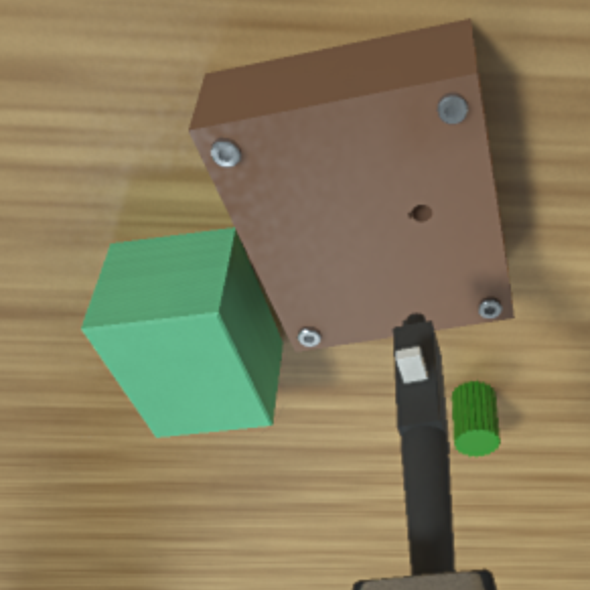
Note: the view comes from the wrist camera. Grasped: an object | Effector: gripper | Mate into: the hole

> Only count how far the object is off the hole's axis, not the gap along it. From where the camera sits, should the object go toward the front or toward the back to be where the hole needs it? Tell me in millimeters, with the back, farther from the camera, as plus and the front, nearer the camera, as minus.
-3 mm
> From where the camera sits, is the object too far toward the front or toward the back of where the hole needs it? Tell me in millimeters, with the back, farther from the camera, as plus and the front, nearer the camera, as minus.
+3 mm
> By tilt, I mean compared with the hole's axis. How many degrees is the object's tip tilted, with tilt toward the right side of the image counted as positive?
-2.1°
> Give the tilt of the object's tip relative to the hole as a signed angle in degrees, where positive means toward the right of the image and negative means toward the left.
-2.1°
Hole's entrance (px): [422, 213]
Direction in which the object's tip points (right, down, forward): [-0.06, -0.80, 0.60]
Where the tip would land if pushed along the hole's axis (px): [414, 226]
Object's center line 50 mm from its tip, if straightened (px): [419, 546]
